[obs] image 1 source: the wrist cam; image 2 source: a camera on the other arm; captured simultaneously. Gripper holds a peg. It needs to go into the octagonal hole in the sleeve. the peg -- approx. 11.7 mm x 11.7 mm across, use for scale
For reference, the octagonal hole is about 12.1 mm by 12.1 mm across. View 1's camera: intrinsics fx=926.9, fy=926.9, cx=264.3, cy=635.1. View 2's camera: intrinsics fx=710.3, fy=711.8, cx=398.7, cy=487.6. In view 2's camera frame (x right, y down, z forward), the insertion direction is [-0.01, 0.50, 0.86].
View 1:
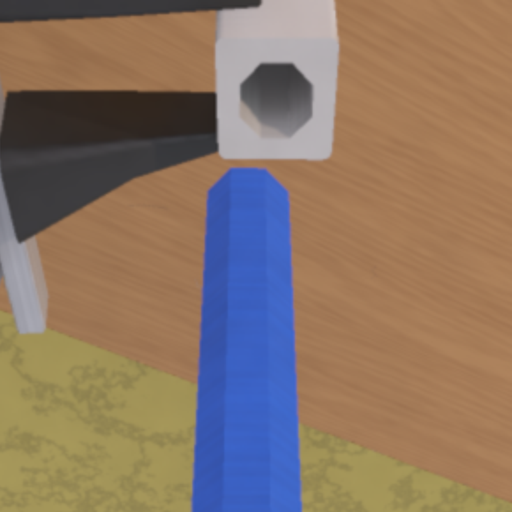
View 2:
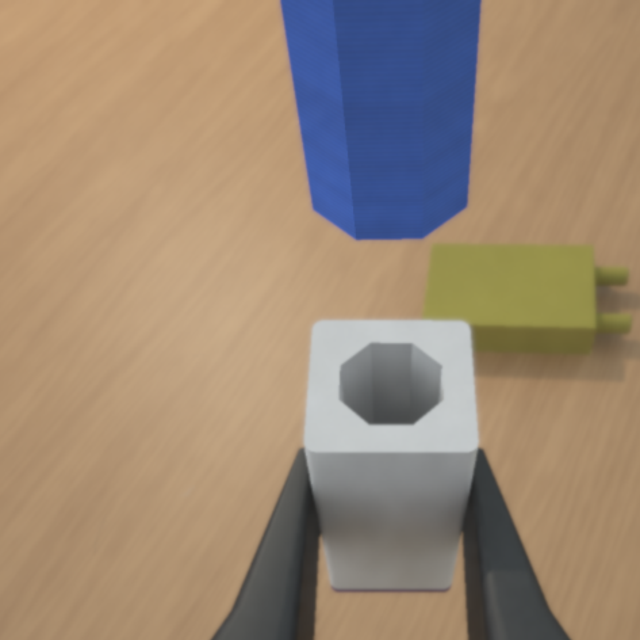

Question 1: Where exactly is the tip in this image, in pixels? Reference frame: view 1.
(248, 207)
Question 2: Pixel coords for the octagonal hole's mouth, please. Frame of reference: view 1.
(276, 101)
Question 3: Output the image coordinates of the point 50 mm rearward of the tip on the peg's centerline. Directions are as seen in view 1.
(246, 448)
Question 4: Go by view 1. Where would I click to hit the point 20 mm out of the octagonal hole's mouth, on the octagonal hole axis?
(278, 171)
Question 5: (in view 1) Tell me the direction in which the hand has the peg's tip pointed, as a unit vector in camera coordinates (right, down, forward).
[-0.01, -0.82, 0.57]
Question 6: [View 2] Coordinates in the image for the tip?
(390, 187)
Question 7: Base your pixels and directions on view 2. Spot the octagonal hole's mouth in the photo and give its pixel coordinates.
(391, 382)
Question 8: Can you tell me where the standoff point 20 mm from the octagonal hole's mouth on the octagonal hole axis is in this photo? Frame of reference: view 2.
(391, 244)
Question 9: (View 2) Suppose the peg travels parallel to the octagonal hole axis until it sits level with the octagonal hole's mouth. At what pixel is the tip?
(390, 414)
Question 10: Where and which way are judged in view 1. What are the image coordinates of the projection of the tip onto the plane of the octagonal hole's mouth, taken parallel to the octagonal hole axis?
(248, 101)
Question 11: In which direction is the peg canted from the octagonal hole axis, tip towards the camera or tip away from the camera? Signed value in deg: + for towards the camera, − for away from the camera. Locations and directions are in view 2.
0
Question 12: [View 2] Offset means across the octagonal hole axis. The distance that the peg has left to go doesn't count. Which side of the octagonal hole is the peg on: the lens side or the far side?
the lens side
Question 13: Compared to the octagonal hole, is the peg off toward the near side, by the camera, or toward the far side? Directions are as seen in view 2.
Toward the near side, 4.5 mm.
